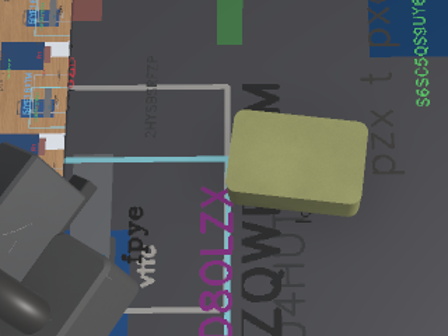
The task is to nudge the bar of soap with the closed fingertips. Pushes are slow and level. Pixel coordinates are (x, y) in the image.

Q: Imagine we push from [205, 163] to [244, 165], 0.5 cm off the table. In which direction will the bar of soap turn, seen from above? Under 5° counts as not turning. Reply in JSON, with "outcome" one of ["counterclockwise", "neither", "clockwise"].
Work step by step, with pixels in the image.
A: In the image, it goes mostly right.
The center of mass is at [297, 163]. Projected to the push's height, it's at [297, 168].
The push's line passes through the center of mass.
Pushing right, through the center of mass, slides it with almost no turn.
Answer: {"outcome": "neither"}
